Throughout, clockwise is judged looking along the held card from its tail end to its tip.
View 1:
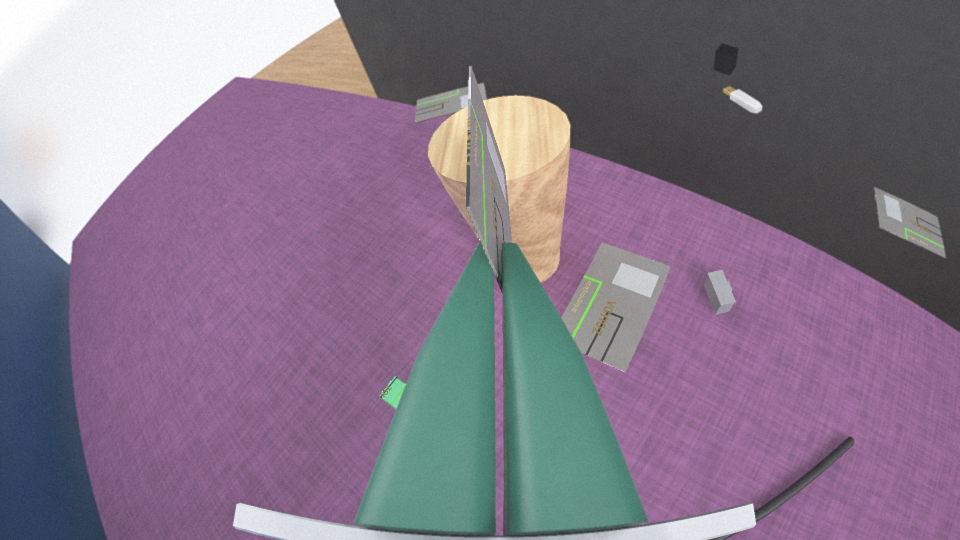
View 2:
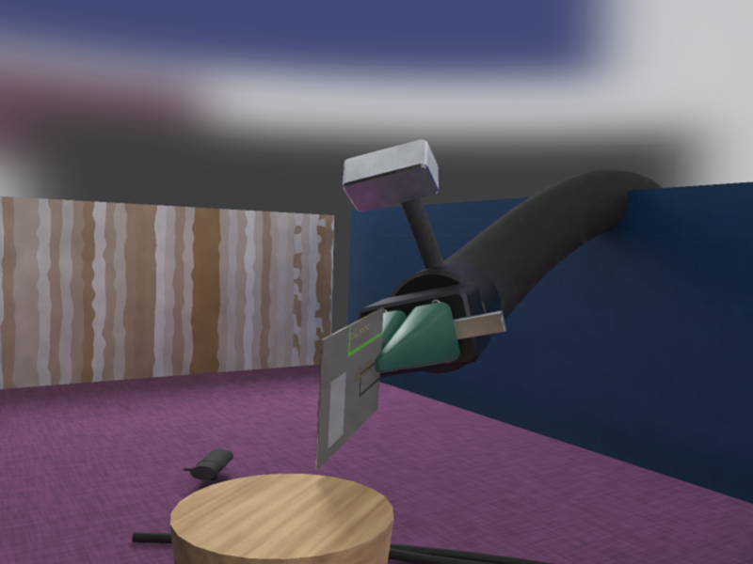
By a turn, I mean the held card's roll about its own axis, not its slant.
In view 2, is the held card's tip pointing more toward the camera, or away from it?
Toward
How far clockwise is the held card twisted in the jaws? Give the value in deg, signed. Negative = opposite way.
-16
